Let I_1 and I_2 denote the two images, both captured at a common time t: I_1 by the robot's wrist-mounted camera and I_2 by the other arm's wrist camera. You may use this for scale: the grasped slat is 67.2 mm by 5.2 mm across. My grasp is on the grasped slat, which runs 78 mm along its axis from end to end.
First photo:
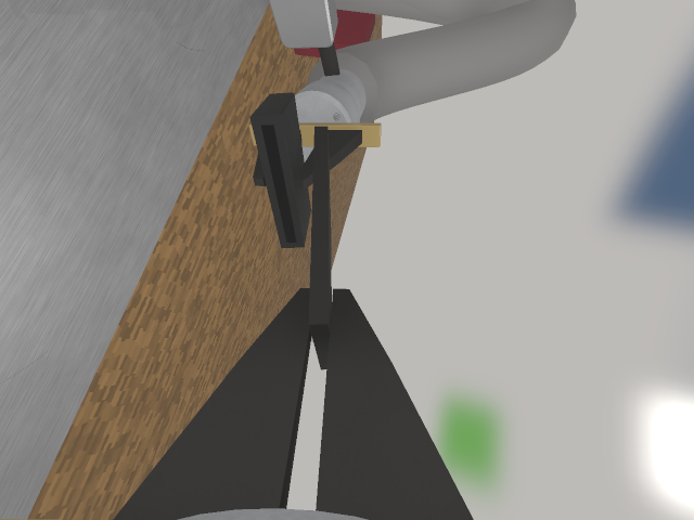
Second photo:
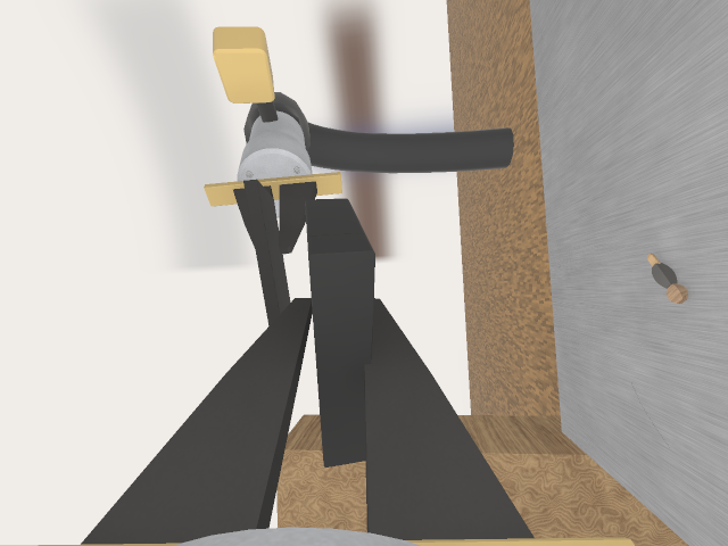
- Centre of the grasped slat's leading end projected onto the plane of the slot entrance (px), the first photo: (325, 175)
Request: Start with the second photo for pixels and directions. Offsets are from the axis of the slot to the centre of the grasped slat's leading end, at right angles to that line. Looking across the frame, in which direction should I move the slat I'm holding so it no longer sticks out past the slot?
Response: To the right.
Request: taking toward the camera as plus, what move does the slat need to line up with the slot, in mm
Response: -6.2 mm
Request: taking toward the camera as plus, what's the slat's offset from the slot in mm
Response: +6.2 mm
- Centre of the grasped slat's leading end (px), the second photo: (265, 266)
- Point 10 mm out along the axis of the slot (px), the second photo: (328, 283)
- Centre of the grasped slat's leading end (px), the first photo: (324, 186)
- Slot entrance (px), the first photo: (281, 191)
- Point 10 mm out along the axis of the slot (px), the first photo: (277, 201)
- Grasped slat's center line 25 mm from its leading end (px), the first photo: (324, 229)
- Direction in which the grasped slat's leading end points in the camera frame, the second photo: [0.19, 0.13, -0.97]
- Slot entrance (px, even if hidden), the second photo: (330, 296)
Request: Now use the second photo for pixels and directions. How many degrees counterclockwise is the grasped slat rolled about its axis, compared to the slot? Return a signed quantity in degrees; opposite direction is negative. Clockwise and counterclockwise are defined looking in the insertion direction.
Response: -4
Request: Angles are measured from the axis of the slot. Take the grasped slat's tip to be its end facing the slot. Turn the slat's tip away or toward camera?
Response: away
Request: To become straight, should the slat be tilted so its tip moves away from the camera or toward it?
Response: It should be tilted so its tip moves away from the camera.
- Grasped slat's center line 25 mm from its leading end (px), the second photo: (270, 260)
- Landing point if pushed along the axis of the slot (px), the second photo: (261, 282)
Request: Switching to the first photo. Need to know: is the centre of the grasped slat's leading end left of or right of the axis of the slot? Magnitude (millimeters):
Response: 20.1 mm right
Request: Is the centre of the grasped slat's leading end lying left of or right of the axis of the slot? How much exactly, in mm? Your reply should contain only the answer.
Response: 20.1 mm right
